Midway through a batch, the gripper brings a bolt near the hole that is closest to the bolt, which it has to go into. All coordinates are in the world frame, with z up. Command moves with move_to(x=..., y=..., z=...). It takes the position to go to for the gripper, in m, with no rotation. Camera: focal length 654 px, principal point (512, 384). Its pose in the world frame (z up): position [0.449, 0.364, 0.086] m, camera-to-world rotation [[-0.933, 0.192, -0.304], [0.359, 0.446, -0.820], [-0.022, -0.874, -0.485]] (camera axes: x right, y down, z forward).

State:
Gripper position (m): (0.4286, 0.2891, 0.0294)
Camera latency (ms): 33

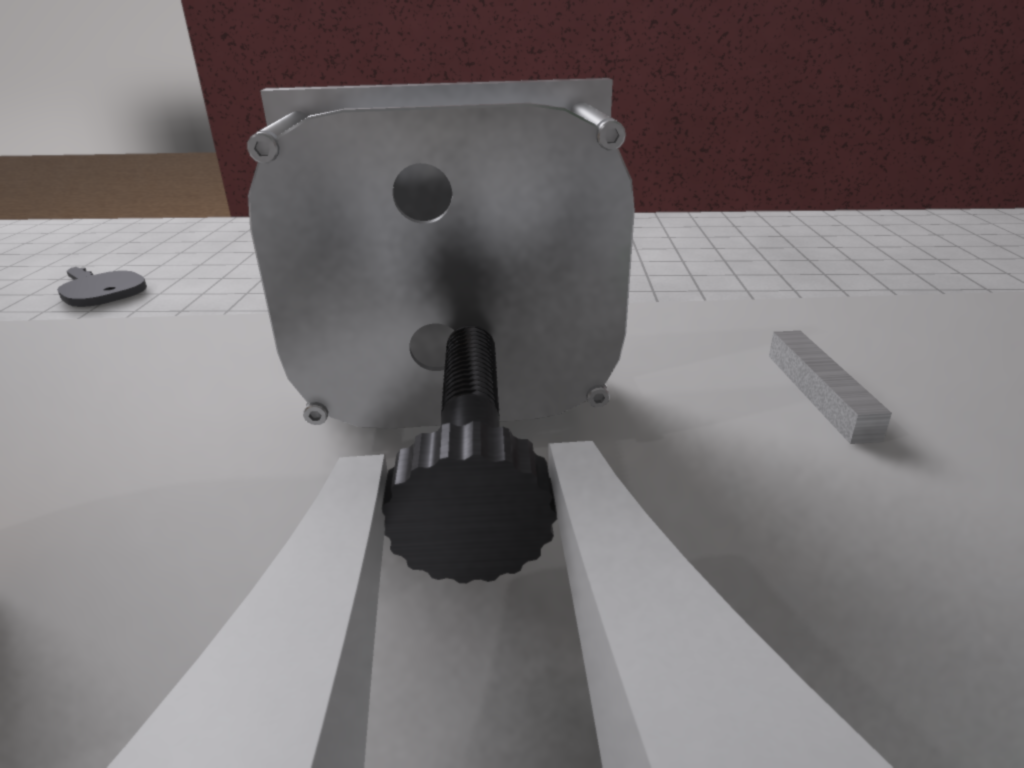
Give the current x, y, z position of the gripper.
(0.4286, 0.2891, 0.0294)
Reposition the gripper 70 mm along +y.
move_to(x=0.4286, y=0.3591, z=0.0294)
